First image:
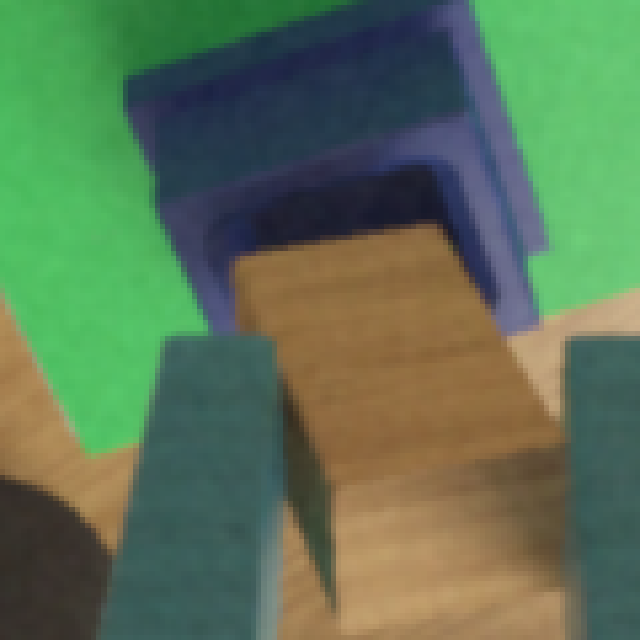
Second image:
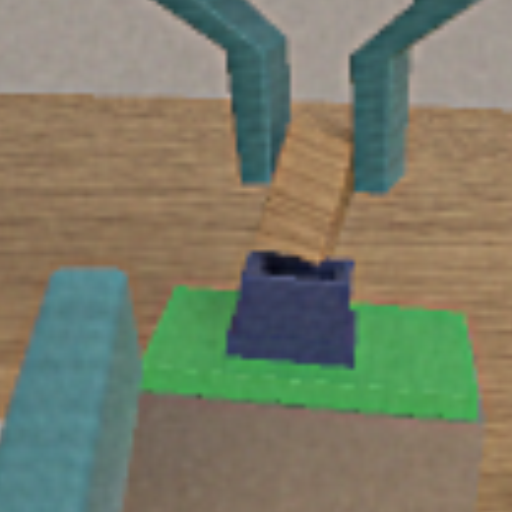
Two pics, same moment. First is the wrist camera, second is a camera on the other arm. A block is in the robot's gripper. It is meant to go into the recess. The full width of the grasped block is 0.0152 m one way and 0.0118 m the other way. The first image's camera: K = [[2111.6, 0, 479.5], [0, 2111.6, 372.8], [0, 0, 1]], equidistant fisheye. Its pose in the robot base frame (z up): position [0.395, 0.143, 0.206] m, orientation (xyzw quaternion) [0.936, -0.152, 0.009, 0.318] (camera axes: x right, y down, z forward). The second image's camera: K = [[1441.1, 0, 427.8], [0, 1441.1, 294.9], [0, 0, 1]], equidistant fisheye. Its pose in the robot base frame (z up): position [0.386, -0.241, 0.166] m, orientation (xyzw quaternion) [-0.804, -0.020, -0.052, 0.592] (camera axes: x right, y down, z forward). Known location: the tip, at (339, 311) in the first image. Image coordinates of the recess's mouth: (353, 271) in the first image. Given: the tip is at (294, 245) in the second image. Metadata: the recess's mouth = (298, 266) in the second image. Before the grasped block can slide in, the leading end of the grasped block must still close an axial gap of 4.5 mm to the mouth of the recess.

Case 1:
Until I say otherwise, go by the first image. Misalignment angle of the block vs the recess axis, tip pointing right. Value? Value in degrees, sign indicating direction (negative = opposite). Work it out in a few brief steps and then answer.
Tip at (339, 311)
20 mm back along its center line: (421, 474)
If it were straight, that would be at (358, 489)
The difference has a component of 64.4 px right
At about 15.65 px/mm, that's 64.4 / 15.65 = 4.1 mm
Its rear end leans asin(4.1 / 20) = 12° that way, so its tip points left
Final answer: -12
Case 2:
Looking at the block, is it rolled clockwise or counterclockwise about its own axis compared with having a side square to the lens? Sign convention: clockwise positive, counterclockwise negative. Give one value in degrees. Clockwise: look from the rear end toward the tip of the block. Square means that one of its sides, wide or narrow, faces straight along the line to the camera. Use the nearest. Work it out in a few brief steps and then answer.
Across its tip, its midline runs from (236, 329) to (441, 293)
Square to the camera, that would run from (244, 359) to (434, 263)
So it's rolled about 20° clockwise
Final answer: +20
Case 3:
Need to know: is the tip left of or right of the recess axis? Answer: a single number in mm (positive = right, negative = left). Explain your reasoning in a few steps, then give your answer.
Tip at (339, 311), recess at (353, 271)
Gap along the axis ≈ 4.5 mm
Pushed straight in, it lands at (336, 276)
Its miss has a component of 17.7 px left
Scale that way ≈ 13.67 px/mm
Offset = 17.7 / 13.67 = 1.3 mm
Final answer: -1.3
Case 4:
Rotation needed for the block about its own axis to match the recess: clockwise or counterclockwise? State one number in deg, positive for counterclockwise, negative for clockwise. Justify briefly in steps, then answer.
Across its tip, its midline runs from (236, 329) to (441, 293)
Matched to the recess, that would run from (242, 354) to (436, 268)
So it's rolled about 17° clockwise
Final answer: +17
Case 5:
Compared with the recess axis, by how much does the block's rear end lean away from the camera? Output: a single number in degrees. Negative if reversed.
-1
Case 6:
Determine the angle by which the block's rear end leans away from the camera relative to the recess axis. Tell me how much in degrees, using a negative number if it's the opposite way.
-1
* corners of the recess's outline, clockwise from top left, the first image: (220, 236), (432, 169), (481, 305), (279, 368)
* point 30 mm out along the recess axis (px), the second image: (310, 131)
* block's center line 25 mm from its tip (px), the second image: (328, 138)
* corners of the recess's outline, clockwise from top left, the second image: (264, 255), (336, 262), (334, 278), (259, 271)
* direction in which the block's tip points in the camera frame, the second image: [-0.31, 0.90, 0.30]
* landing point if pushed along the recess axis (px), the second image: (292, 265)
